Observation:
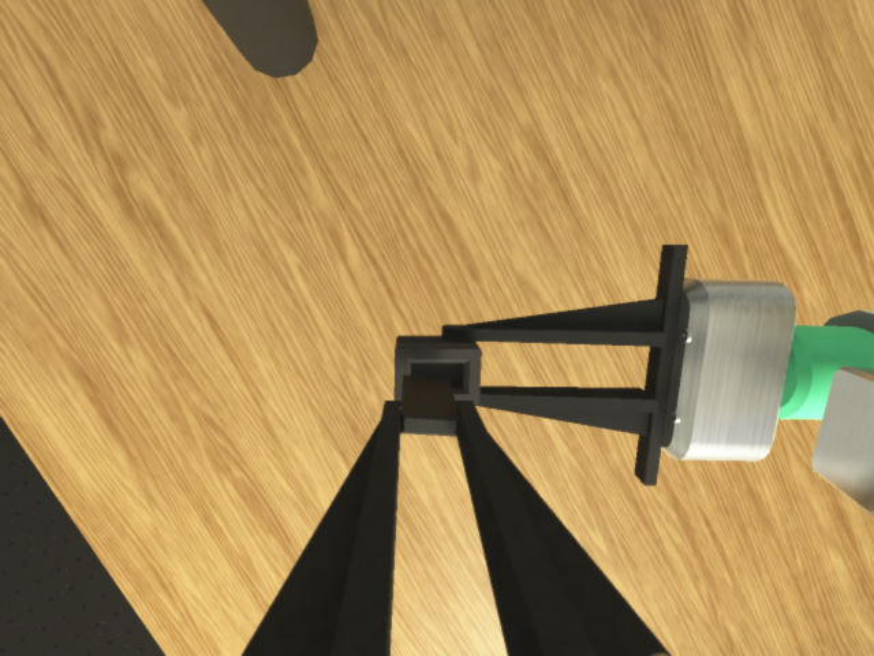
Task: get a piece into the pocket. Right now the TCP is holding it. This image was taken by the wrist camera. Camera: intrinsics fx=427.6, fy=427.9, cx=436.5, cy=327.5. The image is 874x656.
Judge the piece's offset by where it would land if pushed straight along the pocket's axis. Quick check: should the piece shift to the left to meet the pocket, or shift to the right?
It should shift to the right.
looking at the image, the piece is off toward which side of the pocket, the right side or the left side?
the left side
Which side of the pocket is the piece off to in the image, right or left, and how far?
Left, 5.2 mm
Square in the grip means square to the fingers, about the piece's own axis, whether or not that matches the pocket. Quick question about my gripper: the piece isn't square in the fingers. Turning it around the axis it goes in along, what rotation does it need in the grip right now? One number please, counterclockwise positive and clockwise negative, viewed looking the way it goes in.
4°
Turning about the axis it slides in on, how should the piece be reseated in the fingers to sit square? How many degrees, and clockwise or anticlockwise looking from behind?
4 degrees anticlockwise
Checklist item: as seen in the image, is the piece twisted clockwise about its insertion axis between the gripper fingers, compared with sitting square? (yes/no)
Yes
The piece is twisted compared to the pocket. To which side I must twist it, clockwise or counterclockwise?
Counterclockwise
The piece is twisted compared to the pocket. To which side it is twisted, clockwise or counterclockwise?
Clockwise
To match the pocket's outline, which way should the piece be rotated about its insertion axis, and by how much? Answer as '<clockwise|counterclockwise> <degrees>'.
counterclockwise 4
